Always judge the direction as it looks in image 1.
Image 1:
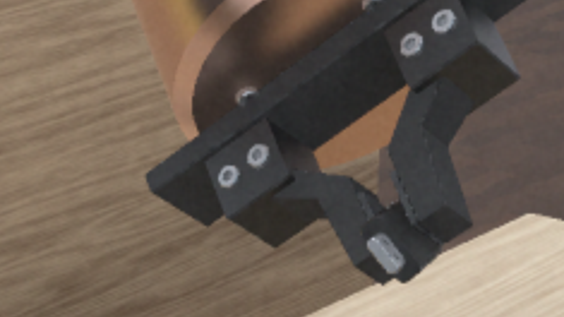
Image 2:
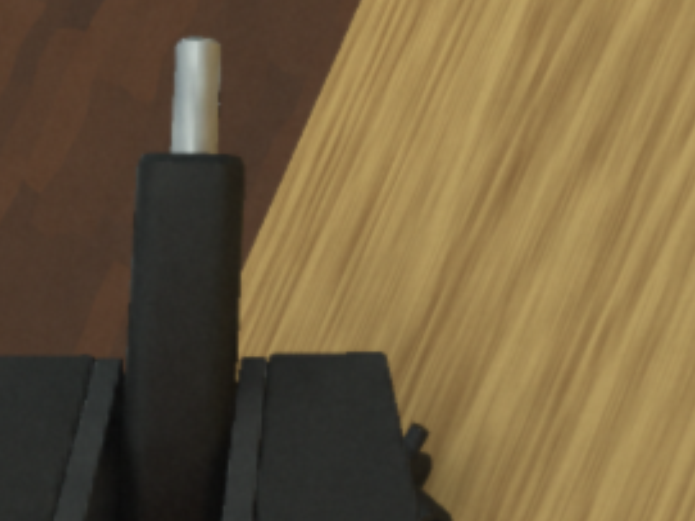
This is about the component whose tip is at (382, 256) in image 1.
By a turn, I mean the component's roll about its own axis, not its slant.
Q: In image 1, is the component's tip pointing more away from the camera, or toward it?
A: Toward
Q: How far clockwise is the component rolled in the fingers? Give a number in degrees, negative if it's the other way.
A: -4.2
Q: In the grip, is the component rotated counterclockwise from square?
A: Yes
